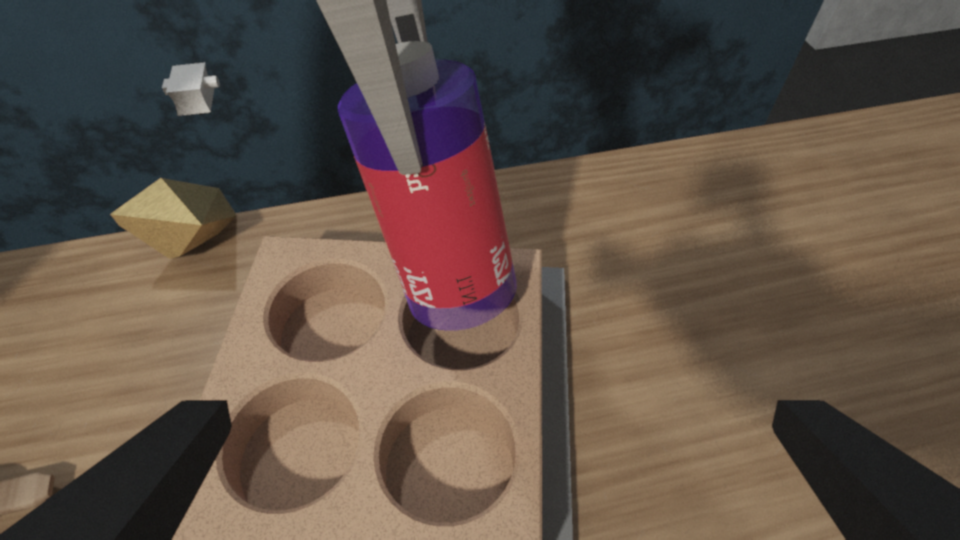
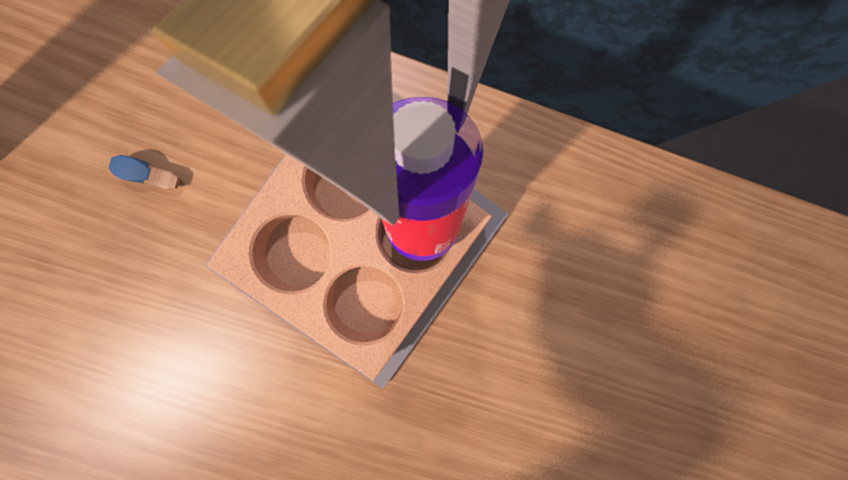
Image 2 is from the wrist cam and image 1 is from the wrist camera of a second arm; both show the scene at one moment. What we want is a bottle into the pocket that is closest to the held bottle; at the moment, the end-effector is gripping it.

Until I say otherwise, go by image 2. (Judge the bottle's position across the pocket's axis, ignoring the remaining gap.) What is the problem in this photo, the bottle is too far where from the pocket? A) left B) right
B

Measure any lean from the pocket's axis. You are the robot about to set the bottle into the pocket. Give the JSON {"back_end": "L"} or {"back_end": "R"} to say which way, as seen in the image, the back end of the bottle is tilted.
{"back_end": "L"}

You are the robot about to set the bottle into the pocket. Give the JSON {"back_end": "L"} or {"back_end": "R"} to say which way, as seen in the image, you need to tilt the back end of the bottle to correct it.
{"back_end": "R"}

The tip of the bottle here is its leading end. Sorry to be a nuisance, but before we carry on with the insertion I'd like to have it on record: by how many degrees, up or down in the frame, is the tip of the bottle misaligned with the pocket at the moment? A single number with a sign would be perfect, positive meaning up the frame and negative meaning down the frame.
-17°

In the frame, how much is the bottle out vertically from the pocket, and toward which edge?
5.3 mm, toward the top edge

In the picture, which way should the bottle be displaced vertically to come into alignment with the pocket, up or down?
Down
